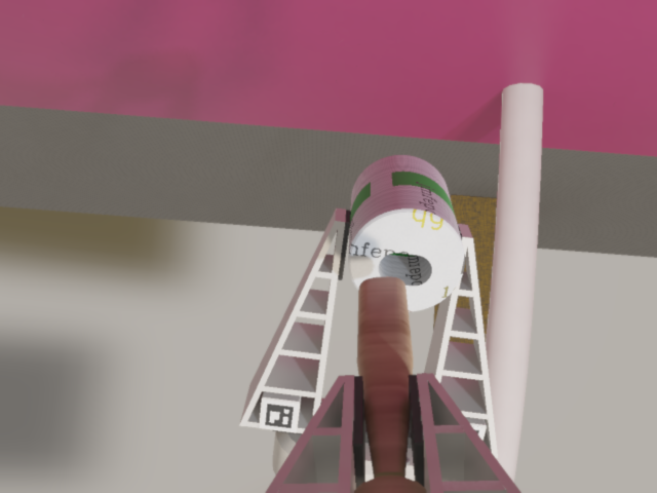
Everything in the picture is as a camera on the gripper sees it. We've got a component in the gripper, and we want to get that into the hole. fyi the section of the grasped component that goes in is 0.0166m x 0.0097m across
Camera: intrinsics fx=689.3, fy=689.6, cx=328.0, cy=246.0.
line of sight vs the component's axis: 30°
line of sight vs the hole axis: 29°
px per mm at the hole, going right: 2.7
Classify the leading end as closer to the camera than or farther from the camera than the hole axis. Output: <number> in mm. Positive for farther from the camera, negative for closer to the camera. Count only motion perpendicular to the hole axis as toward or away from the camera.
-4.4
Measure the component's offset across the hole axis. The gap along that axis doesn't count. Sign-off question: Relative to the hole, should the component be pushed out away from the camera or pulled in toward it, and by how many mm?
Out away from the camera, 4.4 mm
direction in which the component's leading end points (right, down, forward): [0.05, -0.45, 0.89]
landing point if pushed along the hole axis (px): [381, 260]
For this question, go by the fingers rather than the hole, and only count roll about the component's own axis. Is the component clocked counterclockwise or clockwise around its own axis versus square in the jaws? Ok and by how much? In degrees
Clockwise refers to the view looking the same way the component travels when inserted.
1° counterclockwise
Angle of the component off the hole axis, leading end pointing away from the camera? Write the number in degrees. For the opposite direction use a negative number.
0
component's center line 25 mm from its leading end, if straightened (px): [383, 322]
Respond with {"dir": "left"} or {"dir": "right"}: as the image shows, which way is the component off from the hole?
{"dir": "left"}
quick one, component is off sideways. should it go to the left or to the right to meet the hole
to the right
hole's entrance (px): [405, 269]
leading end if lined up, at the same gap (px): [407, 293]
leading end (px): [382, 283]
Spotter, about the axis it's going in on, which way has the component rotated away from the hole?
Counterclockwise
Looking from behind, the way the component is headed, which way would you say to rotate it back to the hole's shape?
Clockwise.
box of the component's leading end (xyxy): [368, 276, 396, 291]
